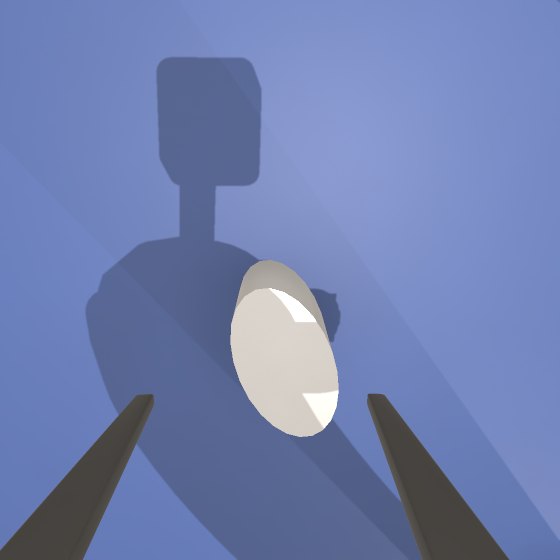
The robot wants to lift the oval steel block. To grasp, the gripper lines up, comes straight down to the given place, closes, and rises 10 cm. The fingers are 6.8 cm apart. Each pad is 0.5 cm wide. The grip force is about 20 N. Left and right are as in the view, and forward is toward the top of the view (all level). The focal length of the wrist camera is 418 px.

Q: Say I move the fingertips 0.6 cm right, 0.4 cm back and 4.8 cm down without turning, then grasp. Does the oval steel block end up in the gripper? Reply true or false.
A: true
